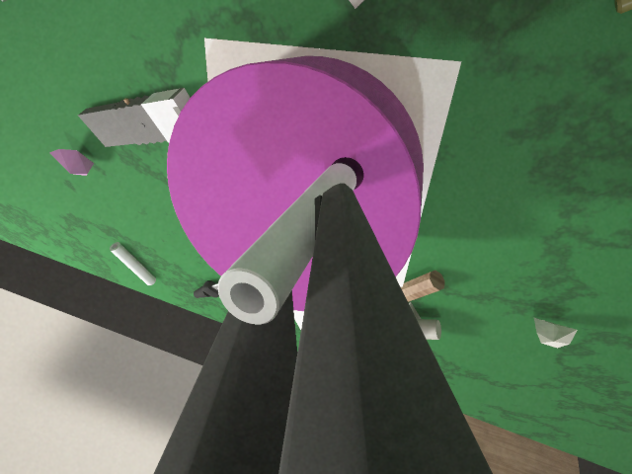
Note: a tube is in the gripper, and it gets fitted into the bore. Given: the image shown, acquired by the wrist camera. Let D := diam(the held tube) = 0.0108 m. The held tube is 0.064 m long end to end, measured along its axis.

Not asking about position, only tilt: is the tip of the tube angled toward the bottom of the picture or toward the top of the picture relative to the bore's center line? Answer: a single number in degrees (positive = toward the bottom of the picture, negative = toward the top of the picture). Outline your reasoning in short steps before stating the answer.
Tip at (339, 179)
50 mm back along its center line: (280, 255)
If it were straight, that would be at (282, 267)
The difference has a component of 11.2 px toward the top of the picture
At about 4.21 px/mm, that's 11.2 / 4.21 = 2.7 mm
Its rear end leans asin(2.7 / 50) = 3° that way, so its tip points toward the bottom of the picture
Answer: 3

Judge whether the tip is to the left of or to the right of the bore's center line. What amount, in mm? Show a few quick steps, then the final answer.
Tip at (339, 179), bore at (346, 174)
Gap along the axis ≈ 2.9 mm
Pushed straight in, it lands at (341, 176)
Its miss has a component of 4.3 px to the left
Scale that way ≈ 3.02 px/mm
Offset = 4.3 / 3.02 = 1.4 mm
Answer: left, 1.4 mm

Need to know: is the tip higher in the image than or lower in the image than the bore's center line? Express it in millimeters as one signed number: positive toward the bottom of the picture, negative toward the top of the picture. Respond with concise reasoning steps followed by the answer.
Tip at (339, 179), bore at (346, 174)
Gap along the axis ≈ 2.9 mm
Pushed straight in, it lands at (341, 176)
Its miss has a component of 2.9 px toward the bottom of the picture
Scale that way ≈ 2.91 px/mm
Offset = 2.9 / 2.91 = 1.0 mm
Answer: 1.0

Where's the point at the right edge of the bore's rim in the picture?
(363, 176)

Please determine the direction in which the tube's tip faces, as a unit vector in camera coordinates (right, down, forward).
[0.30, -0.42, 0.86]
